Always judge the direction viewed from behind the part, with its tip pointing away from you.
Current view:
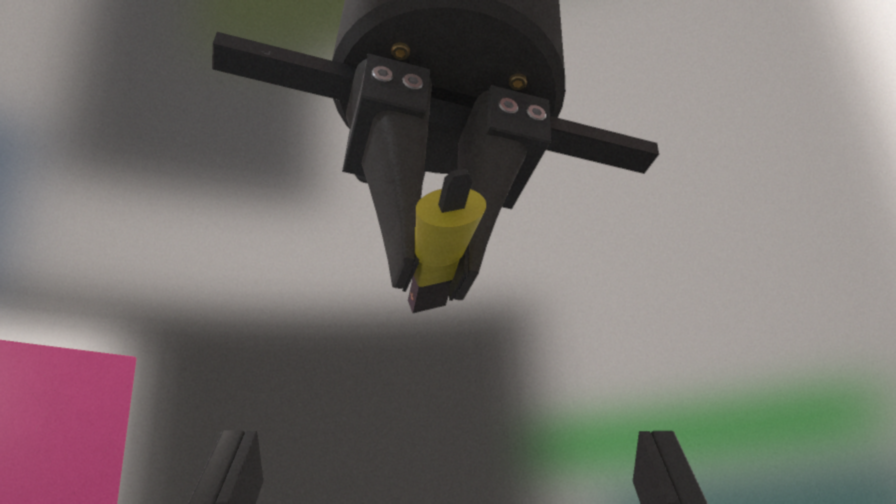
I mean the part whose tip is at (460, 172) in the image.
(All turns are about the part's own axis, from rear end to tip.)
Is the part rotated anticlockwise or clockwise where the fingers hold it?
clockwise
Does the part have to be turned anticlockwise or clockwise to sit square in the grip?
anticlockwise
